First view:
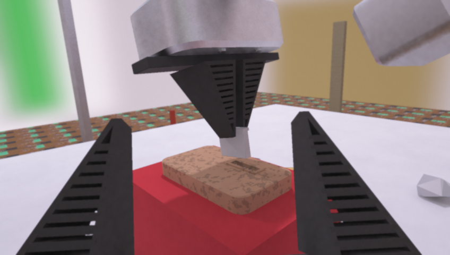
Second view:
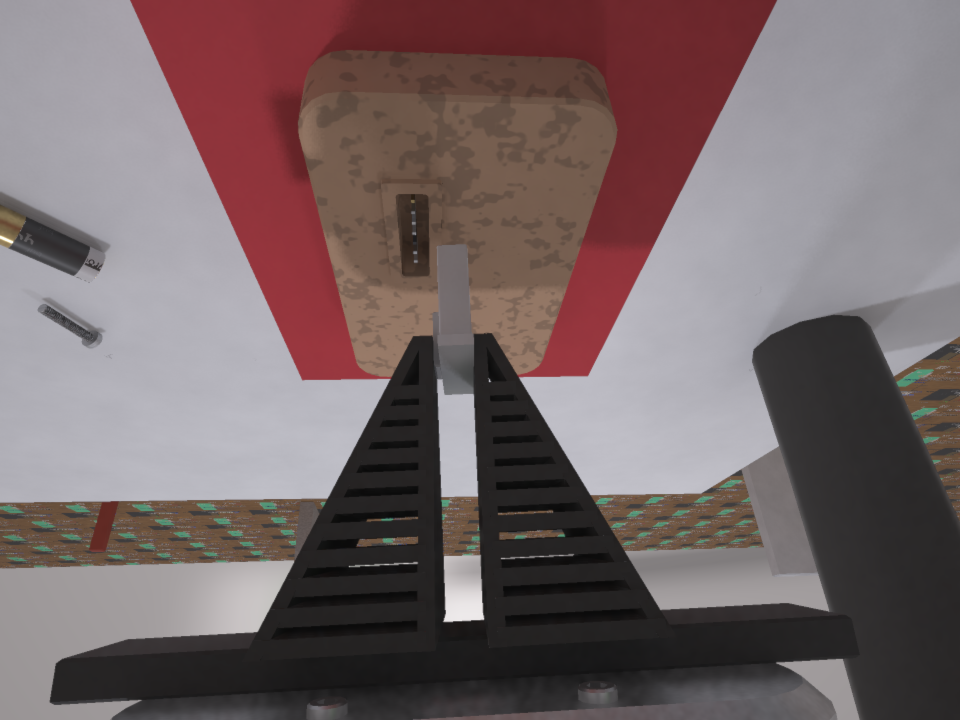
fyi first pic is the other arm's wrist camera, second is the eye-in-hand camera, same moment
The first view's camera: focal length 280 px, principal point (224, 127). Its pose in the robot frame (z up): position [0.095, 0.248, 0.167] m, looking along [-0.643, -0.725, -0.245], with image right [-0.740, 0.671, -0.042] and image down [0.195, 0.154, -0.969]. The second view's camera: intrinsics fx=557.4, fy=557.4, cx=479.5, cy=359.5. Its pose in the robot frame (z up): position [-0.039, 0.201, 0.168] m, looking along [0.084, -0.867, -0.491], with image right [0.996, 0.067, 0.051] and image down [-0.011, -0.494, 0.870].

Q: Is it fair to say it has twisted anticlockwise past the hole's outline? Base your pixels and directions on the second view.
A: Yes
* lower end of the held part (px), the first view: (235, 156)
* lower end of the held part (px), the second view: (453, 277)
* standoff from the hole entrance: 9.3 mm
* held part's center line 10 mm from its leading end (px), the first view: (233, 142)
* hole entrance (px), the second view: (414, 239)

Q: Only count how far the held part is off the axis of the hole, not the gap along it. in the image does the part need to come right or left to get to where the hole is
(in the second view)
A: left
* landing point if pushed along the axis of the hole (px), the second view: (452, 242)

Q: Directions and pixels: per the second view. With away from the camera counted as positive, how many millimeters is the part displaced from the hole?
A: 0.9 mm

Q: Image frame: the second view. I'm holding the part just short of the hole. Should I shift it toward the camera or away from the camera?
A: I should shift it toward the camera.
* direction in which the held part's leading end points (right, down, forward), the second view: [-0.05, -0.93, 0.38]
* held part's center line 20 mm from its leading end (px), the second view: (457, 370)

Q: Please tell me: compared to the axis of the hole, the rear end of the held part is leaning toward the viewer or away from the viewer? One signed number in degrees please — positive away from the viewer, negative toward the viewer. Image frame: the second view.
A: 7

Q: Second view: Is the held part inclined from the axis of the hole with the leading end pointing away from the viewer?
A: no
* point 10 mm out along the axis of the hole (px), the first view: (244, 152)
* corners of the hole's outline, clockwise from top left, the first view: (230, 162), (235, 160), (260, 168), (254, 171)

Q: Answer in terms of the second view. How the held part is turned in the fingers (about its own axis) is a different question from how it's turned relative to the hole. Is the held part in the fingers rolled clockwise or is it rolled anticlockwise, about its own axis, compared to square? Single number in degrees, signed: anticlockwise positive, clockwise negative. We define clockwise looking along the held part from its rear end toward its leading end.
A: 0
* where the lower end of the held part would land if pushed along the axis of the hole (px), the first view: (236, 168)
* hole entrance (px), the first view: (244, 165)
